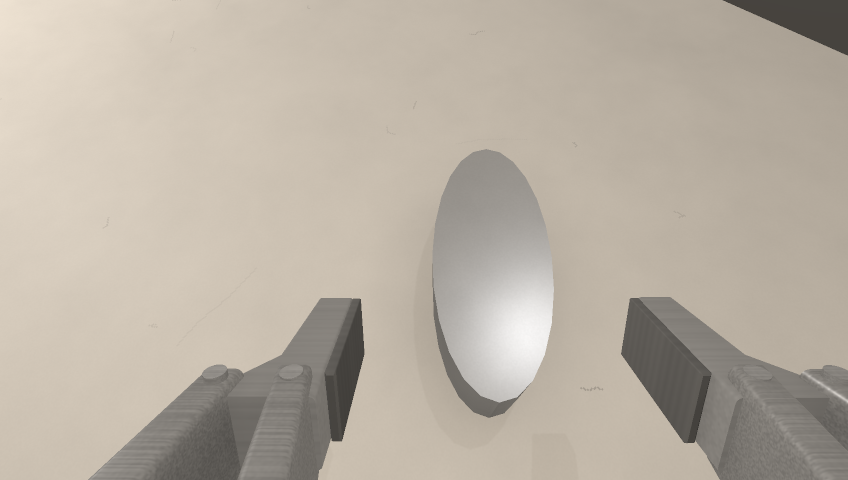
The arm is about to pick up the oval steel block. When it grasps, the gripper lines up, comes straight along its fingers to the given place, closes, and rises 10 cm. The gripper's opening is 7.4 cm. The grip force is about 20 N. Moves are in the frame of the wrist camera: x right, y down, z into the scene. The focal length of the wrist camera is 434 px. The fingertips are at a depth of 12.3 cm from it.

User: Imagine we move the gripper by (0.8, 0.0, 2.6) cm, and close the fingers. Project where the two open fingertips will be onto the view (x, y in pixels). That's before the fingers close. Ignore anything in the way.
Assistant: (397, 311) and (613, 310)

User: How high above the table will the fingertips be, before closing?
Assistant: 4.4 cm

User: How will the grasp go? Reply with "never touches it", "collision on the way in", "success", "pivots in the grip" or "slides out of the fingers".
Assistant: never touches it

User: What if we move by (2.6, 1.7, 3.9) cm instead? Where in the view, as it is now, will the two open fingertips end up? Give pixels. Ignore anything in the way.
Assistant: (447, 349) and (646, 349)

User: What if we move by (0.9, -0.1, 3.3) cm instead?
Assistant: (401, 305) and (607, 305)

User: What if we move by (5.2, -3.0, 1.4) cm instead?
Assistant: (532, 223) and (768, 221)
